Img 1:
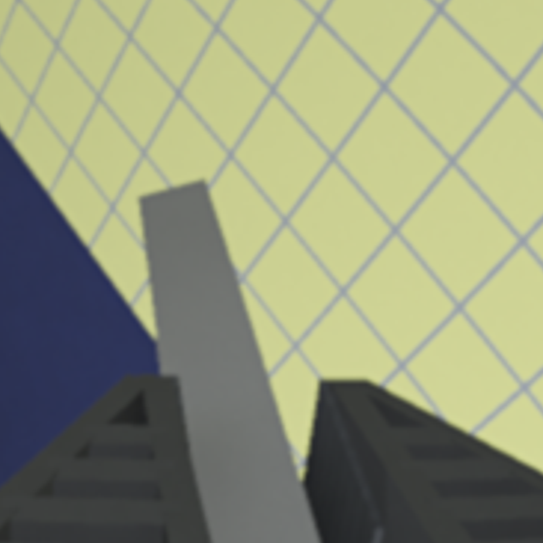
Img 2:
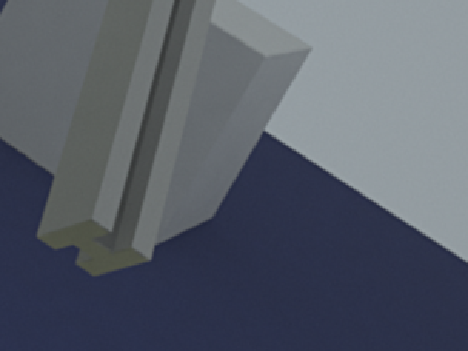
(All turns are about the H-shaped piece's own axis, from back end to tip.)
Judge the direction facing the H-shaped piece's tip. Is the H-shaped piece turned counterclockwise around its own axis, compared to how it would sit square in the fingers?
no

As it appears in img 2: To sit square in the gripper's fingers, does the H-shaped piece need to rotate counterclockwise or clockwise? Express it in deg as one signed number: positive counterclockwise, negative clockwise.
18

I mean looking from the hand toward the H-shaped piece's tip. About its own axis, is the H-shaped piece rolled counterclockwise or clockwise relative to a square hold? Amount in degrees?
18 degrees counterclockwise
